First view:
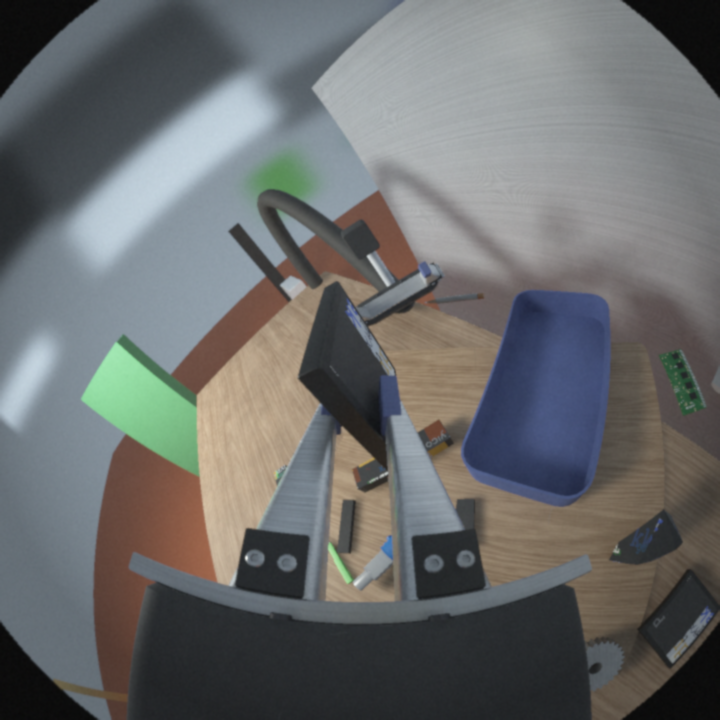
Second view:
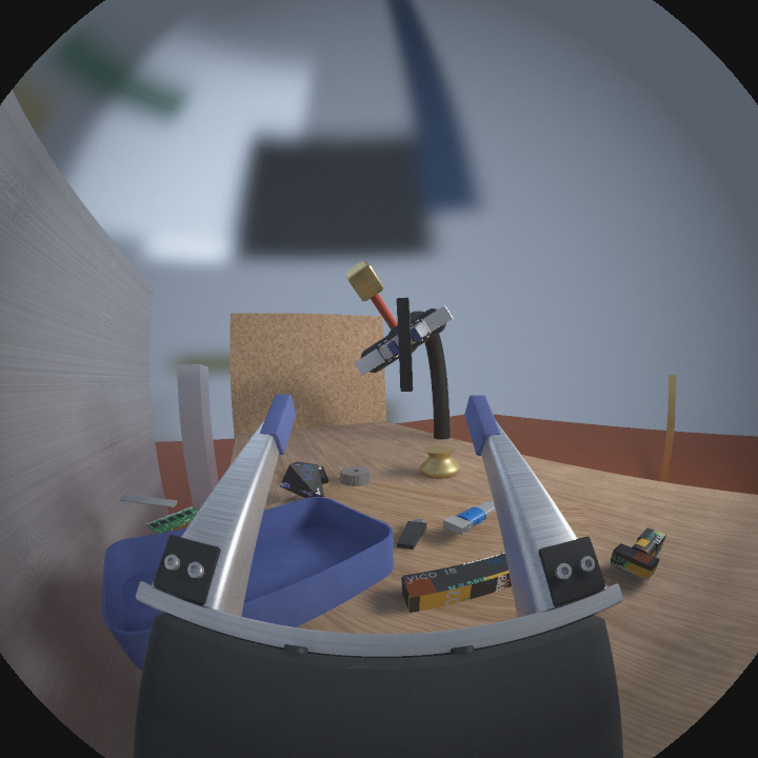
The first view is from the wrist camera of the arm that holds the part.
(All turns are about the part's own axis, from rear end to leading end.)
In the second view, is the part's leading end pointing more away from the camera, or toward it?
toward
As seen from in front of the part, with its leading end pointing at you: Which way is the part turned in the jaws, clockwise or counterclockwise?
clockwise
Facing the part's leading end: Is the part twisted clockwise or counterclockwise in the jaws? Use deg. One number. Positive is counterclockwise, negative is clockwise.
-30
